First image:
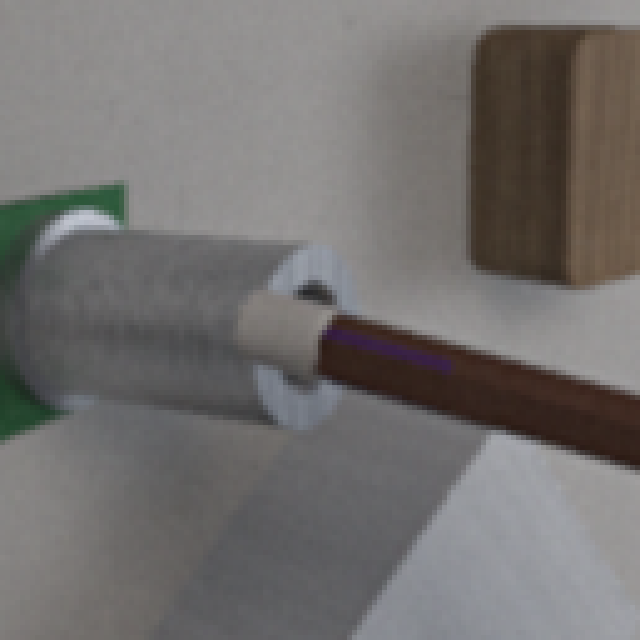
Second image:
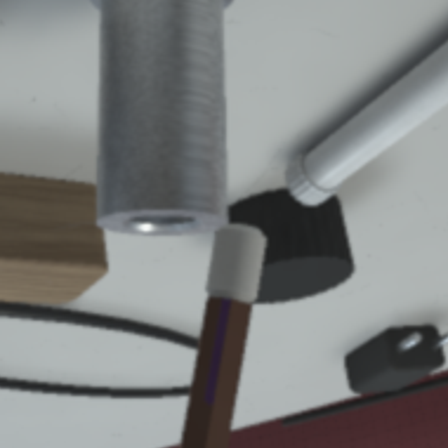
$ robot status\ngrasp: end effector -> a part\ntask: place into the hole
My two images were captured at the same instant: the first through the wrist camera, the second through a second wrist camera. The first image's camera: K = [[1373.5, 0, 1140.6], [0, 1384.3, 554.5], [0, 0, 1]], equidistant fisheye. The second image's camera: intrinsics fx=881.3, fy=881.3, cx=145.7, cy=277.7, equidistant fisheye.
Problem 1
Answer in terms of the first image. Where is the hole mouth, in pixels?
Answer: (309, 337)
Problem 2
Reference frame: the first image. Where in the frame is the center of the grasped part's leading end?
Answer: (248, 323)
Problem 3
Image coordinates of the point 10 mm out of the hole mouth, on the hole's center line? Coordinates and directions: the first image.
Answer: (380, 346)
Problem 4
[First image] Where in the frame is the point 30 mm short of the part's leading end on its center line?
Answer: (504, 395)
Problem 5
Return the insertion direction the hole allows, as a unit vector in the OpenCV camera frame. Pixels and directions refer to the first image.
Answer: [-0.99, -0.15, 0.02]
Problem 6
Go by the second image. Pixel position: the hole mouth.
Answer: (162, 223)
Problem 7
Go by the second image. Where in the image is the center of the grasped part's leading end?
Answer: (241, 228)
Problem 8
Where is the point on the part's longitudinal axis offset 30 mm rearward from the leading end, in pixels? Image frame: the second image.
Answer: (204, 438)
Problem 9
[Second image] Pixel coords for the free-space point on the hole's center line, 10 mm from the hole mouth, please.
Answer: (162, 288)
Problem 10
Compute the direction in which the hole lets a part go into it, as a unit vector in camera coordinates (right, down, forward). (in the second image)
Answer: [0.00, -0.99, 0.14]
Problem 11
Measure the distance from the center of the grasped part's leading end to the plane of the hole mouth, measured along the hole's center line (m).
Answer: 0.0026 m
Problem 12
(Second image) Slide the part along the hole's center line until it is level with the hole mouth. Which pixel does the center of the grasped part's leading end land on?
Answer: (241, 211)
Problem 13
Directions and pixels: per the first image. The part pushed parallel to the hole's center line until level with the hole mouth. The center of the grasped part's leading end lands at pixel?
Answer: (230, 320)
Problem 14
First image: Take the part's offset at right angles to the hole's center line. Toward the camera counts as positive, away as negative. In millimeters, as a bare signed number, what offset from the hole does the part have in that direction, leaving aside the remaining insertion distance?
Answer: 14.5
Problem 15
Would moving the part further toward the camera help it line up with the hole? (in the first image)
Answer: No
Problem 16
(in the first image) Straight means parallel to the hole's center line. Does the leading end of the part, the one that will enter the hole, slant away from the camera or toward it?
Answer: toward
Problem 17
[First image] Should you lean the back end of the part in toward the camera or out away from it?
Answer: toward
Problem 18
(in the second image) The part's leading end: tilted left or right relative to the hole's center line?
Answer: Right
